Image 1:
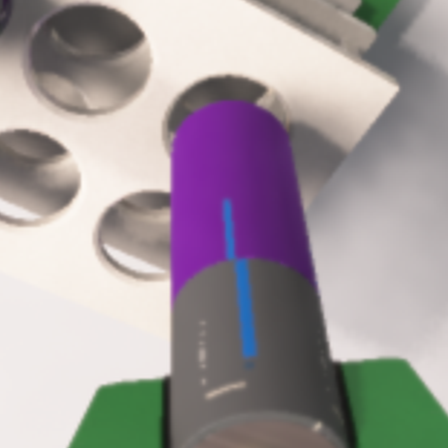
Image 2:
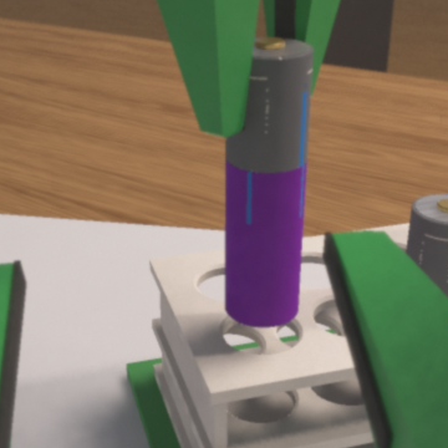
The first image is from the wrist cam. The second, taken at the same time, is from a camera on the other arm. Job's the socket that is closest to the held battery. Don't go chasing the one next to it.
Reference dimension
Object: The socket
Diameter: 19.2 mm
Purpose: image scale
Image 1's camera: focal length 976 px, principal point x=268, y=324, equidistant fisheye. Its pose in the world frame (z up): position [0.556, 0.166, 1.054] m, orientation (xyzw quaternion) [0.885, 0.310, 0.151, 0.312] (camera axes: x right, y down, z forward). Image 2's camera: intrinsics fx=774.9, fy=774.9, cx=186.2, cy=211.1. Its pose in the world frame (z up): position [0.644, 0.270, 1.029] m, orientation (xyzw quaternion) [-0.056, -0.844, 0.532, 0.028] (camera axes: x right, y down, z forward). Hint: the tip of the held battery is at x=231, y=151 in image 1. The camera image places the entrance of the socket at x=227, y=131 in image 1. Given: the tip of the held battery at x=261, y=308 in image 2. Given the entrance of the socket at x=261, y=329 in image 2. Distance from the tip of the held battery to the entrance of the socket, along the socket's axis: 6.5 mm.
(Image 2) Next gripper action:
It's lined up and straight, so slide it straight in.
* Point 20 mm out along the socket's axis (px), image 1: x=233, y=199
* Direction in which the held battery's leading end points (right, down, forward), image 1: [-0.08, -0.65, 0.76]
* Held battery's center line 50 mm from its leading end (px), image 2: x=267, y=114
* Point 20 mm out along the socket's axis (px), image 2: x=263, y=259
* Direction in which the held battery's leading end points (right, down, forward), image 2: [0.01, 0.90, 0.43]
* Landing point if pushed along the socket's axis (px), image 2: x=260, y=330
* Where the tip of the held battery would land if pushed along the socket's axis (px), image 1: x=229, y=131
